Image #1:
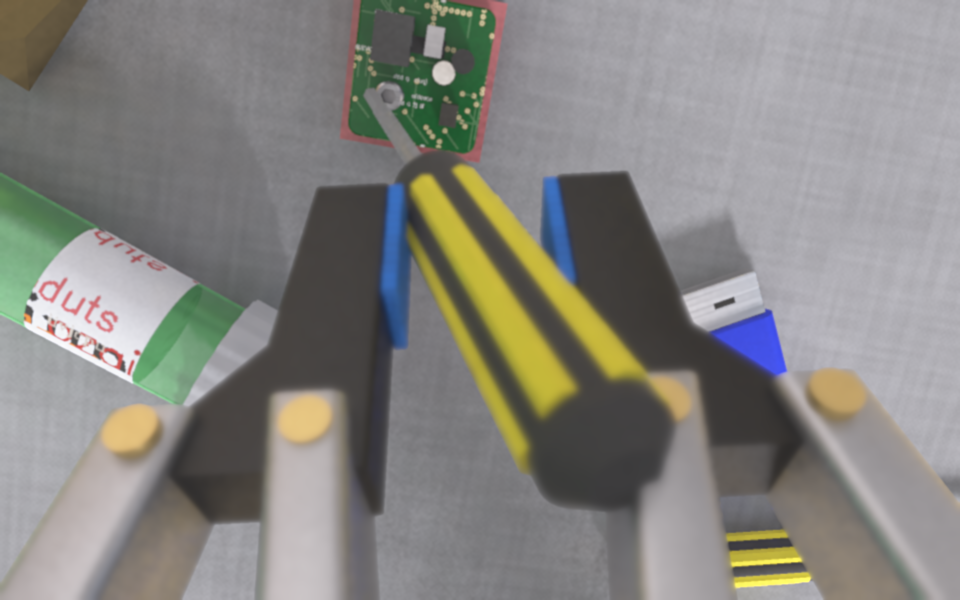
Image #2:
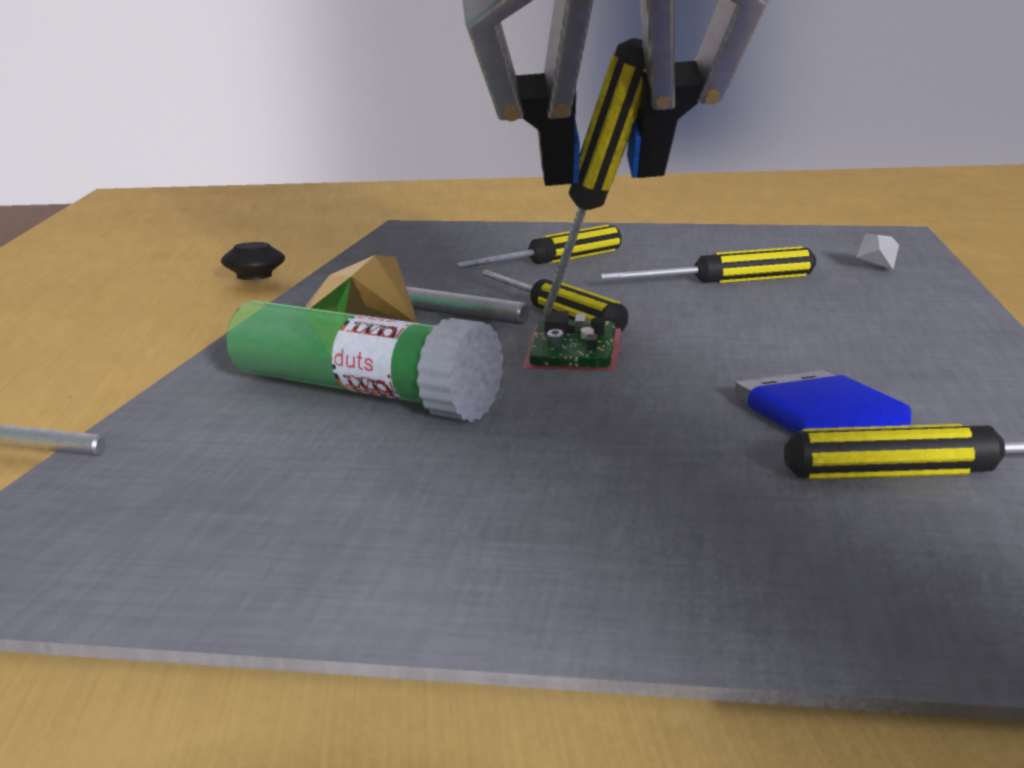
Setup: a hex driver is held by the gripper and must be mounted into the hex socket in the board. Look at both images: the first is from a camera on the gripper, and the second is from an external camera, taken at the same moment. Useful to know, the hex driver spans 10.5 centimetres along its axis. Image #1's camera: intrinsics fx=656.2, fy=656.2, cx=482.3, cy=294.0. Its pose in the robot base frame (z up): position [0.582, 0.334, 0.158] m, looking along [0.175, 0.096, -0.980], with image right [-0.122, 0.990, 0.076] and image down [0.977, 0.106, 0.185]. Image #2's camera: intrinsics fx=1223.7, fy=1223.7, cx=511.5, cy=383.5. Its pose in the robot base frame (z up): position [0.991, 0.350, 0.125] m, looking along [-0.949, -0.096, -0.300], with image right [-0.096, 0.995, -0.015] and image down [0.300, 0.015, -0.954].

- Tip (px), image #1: (370, 94)
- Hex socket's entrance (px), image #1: (388, 96)
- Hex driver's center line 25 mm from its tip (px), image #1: (398, 136)
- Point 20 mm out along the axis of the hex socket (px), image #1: (378, 104)
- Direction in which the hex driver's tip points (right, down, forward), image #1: [-0.32, -0.53, 0.79]
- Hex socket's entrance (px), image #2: (555, 332)
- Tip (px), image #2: (546, 313)
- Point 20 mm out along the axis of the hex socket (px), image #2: (553, 280)
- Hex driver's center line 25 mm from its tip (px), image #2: (566, 256)
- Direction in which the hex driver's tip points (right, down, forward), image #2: [-0.25, 0.75, 0.62]
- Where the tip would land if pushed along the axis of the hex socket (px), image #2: (547, 331)
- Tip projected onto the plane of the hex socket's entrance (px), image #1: (374, 92)
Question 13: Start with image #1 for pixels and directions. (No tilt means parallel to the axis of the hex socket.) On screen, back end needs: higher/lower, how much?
Higher, 12°
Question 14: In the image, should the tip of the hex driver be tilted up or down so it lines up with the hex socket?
down
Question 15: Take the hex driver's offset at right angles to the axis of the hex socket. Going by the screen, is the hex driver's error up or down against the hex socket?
The error is up on the screen.
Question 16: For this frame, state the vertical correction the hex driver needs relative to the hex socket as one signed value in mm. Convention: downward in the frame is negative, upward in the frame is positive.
-0.9 mm
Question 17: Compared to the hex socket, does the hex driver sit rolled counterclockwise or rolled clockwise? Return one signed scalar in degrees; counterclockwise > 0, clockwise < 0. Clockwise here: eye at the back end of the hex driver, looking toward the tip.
13
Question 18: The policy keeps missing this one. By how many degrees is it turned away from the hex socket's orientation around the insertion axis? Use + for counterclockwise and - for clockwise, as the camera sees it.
13°
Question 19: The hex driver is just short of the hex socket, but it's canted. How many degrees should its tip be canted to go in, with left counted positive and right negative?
-16°
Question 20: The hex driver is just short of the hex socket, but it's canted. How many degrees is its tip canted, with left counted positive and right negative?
+16°
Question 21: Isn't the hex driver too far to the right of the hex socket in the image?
No
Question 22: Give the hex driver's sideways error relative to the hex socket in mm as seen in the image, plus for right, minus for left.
-2.9 mm
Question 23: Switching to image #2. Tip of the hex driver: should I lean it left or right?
Right.
